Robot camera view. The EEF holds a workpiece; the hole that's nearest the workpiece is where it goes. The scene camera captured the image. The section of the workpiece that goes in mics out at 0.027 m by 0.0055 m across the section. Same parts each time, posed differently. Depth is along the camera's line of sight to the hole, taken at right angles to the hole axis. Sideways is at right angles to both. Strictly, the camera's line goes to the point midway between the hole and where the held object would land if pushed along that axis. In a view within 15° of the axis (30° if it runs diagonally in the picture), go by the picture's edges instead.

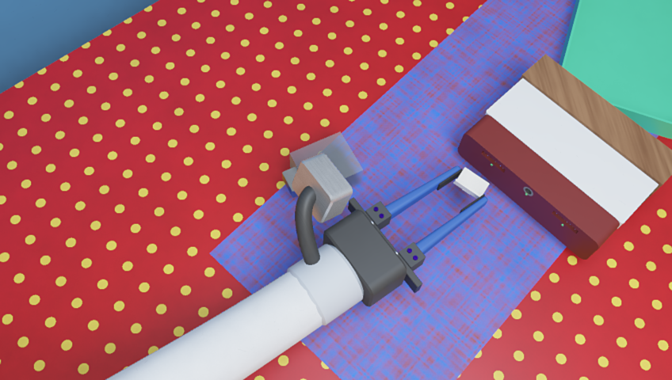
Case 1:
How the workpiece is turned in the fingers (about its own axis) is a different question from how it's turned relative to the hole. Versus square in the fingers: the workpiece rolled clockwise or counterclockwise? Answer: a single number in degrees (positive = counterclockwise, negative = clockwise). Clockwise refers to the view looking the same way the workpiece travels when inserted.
-8.3
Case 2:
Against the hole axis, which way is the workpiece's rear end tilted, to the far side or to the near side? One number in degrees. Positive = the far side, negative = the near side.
-2.7
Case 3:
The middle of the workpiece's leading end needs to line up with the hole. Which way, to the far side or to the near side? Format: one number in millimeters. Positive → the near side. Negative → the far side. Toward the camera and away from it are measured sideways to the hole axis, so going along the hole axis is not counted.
2
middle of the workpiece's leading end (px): (476, 176)
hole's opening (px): (493, 161)
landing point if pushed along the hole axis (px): (491, 161)
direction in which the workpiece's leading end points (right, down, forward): [0.54, -0.74, 0.39]
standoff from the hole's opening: 22 mm

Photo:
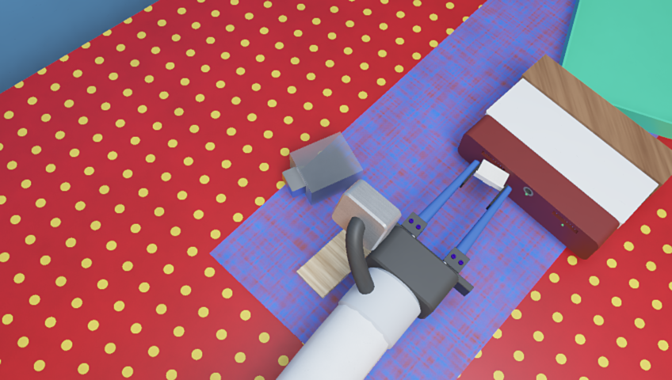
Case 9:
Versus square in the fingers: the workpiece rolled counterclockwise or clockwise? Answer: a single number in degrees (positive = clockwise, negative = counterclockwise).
-0.3
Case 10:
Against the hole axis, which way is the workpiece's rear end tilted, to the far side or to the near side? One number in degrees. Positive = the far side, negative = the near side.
-7.9
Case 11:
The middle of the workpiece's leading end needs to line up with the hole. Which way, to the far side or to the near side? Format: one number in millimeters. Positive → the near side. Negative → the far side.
-2
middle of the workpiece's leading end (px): (495, 168)
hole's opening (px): (493, 161)
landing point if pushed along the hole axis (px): (498, 165)
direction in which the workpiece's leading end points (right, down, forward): [0.50, -0.72, 0.48]
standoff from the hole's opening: 4 mm

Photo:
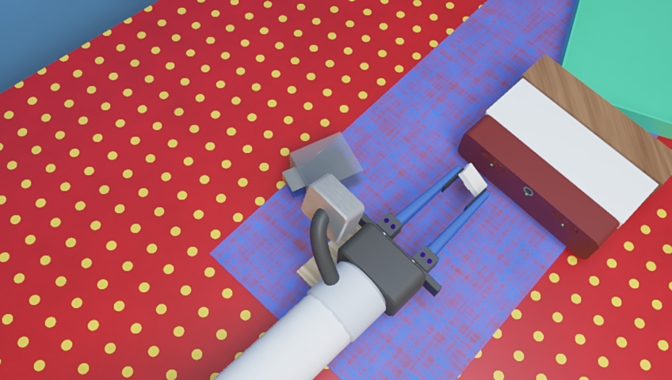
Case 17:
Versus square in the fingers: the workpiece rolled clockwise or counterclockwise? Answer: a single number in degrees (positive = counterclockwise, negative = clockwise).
-26.4
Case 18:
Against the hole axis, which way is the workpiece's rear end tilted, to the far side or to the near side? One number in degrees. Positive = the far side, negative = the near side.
-17.6
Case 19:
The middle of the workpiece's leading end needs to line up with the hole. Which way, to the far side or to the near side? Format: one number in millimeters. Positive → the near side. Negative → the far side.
9
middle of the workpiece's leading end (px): (477, 174)
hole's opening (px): (493, 161)
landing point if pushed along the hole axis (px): (488, 164)
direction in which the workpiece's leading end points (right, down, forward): [0.54, -0.58, 0.61]
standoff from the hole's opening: 17 mm

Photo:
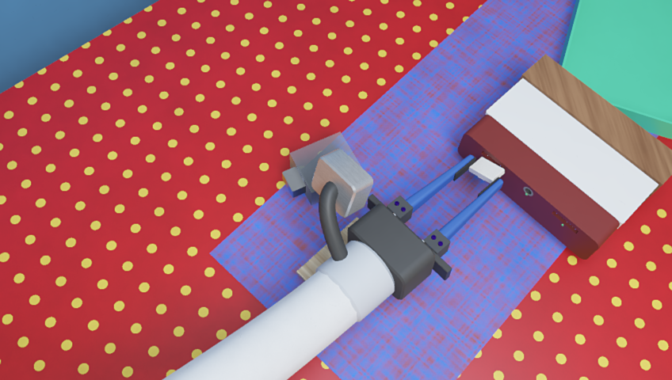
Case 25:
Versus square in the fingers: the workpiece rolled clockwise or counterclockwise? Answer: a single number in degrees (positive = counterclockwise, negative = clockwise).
16.9
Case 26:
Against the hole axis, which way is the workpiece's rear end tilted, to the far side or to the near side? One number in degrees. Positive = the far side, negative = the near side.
0.0
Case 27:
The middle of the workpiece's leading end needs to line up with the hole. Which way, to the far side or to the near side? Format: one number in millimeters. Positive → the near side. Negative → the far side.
2
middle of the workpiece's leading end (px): (493, 164)
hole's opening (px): (493, 161)
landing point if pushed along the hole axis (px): (494, 163)
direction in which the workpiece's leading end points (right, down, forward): [0.74, -0.59, 0.33]
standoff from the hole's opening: 1 mm

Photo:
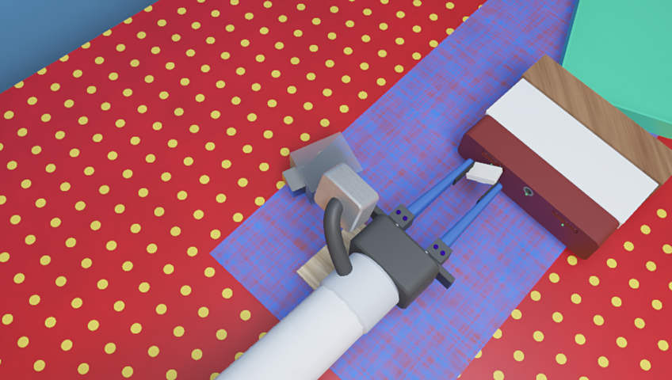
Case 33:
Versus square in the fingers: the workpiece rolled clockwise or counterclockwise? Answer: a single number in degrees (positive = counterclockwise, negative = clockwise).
26.6
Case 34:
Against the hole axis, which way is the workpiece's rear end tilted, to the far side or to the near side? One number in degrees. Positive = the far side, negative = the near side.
-8.7
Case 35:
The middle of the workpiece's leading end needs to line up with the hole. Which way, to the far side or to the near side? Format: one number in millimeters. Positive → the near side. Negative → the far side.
3
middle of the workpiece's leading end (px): (488, 166)
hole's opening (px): (493, 161)
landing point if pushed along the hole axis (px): (492, 163)
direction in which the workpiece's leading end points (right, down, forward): [0.52, -0.70, 0.49]
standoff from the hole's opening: 6 mm

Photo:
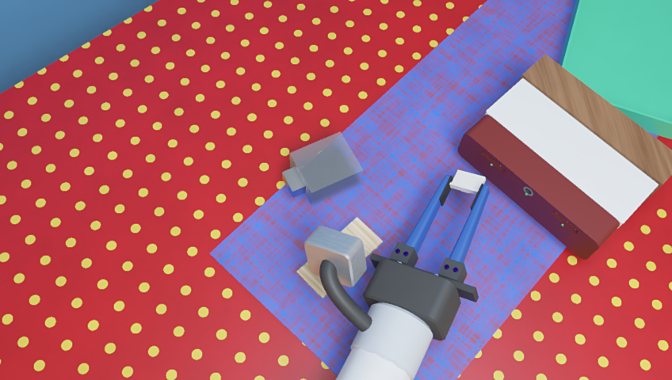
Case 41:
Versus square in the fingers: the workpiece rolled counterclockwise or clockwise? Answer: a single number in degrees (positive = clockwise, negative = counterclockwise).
1.7
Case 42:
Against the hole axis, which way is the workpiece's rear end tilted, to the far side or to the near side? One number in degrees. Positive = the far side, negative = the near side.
-3.0
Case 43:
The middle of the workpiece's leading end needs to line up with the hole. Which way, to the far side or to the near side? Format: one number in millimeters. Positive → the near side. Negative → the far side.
4
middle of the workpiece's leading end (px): (471, 174)
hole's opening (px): (493, 161)
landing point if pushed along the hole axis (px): (487, 159)
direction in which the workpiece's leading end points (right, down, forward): [0.46, -0.79, 0.40]
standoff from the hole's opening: 23 mm
